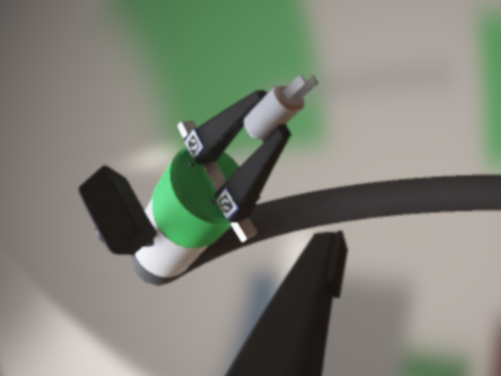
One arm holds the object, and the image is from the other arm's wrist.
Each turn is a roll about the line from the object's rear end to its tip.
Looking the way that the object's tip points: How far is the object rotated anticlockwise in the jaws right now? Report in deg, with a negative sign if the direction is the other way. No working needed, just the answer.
0
